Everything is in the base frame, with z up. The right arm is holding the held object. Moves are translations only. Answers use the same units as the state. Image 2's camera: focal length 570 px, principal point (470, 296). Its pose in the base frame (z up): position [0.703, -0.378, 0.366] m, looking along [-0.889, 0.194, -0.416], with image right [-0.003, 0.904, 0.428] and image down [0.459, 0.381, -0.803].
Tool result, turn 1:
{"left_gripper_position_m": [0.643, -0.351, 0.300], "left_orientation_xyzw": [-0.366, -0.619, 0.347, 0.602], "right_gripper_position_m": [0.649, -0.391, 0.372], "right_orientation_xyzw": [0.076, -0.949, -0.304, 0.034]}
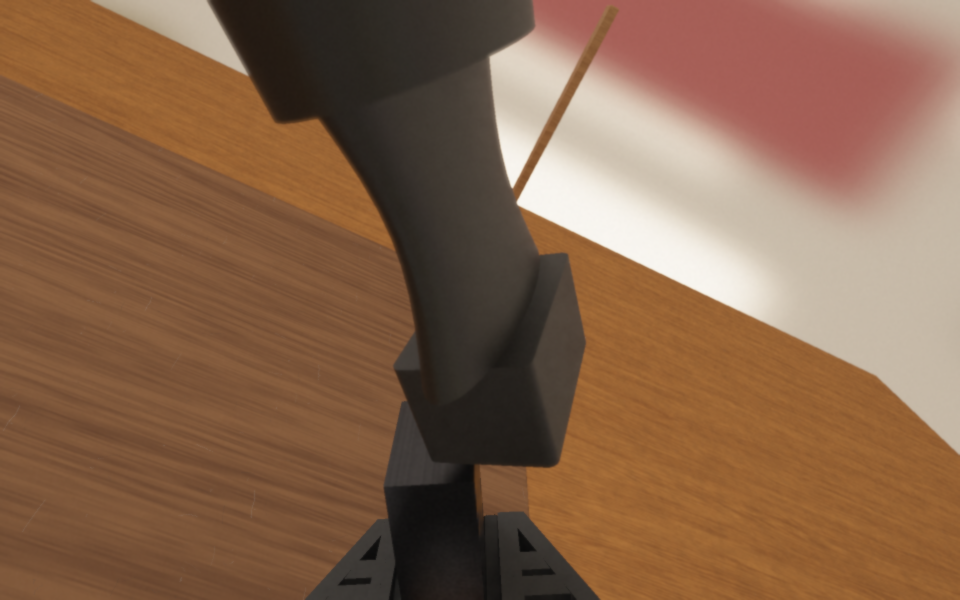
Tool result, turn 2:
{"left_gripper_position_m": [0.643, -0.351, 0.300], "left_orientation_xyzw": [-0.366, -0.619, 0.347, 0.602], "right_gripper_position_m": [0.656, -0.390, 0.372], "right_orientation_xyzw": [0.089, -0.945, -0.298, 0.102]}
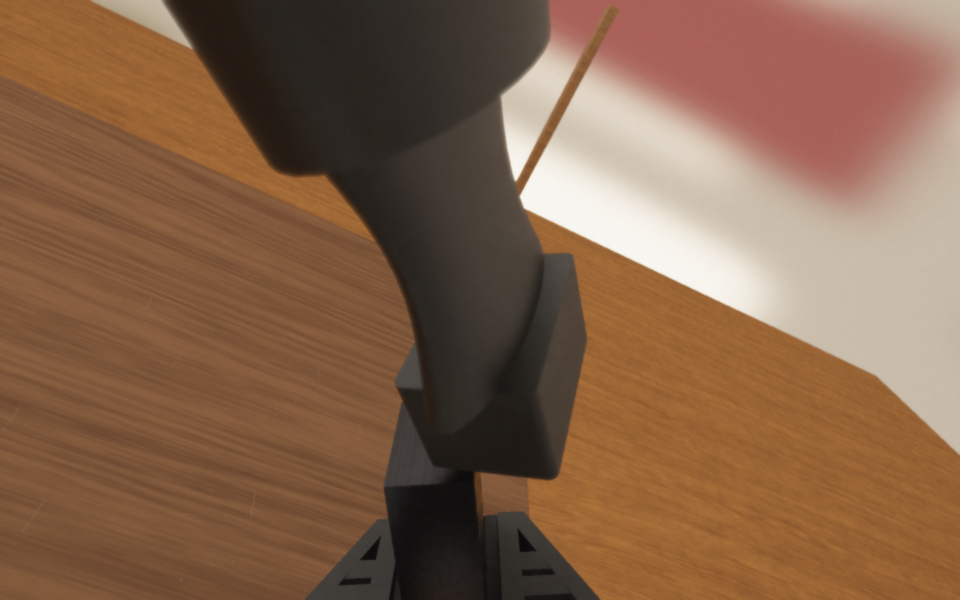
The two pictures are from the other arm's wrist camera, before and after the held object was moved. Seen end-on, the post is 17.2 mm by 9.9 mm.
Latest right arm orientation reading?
[0.089, -0.945, -0.298, 0.102]
